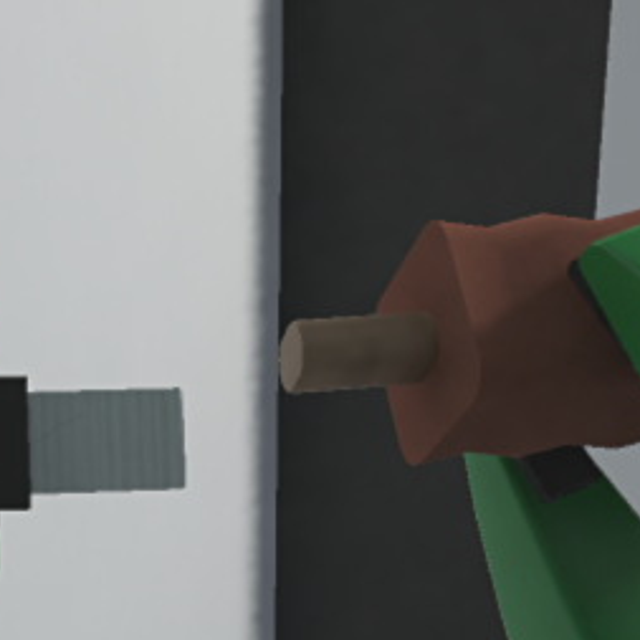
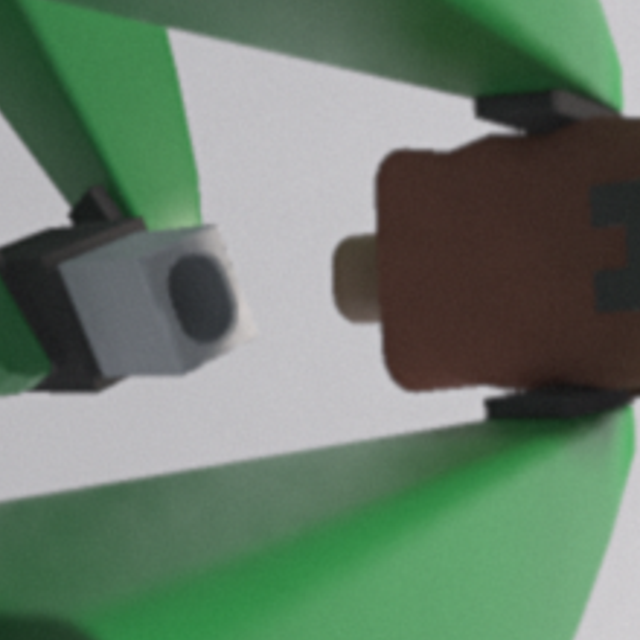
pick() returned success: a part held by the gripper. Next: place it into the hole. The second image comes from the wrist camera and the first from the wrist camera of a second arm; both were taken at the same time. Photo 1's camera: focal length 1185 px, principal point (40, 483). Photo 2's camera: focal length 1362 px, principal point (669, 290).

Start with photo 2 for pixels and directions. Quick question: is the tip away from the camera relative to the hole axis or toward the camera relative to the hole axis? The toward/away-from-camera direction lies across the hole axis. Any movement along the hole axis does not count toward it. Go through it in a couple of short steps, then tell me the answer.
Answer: Photo 2: tip at (353, 279), hole at (203, 298)
Photo 1: tip at (290, 357), hole at (172, 441)
Let g be the gap along the axis, d the offset away from photo 2's camera, and s the offset downward in photo 2
s ≈ -1.0 mm
In photo 2 it looks 15.1 mm out along the axis: 0.56 g + 0.83 d = 15.1
In photo 1 it looks 13.0 mm out along the axis: 0.98 g - 0.07 d - 0.19 s = 13.0
Solving: g = 13.7 mm, d = 8.9 mm
So: Away

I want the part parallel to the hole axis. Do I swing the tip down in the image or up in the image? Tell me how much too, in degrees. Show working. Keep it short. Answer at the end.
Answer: Tip at (353, 279)
30 mm back along its center line: (576, 259)
If it were straight, that would be at (567, 266)
The difference has a component of 5.8 px up in the image
At about 10.82 px/mm, that's 5.8 / 10.82 = 0.5 mm
Its rear end leans asin(0.5 / 30) = 1° that way, so its tip points down in the image
So: Up, 1 degree

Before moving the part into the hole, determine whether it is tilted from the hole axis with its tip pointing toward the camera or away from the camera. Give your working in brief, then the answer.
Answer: If it were straight, the part would be seen about 40° from end-on
It's seen about 42° from end-on
Its rear end leans 42 - 40 = 2° away from the camera, so its tip points toward the camera
So: Toward

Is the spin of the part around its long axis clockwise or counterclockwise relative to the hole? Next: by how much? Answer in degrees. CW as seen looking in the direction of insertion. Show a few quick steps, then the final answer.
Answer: Across its tip, its midline runs from (351, 237) to (355, 322)
Matched to the hole, that would run from (340, 240) to (367, 318)
So it's rolled about 22° clockwise
So: Clockwise, 22 degrees
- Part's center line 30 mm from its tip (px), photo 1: (553, 338)
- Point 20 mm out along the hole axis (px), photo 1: (355, 435)
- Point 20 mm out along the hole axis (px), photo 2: (324, 291)
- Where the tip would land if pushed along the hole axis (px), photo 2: (272, 284)
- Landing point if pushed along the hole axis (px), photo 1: (165, 360)
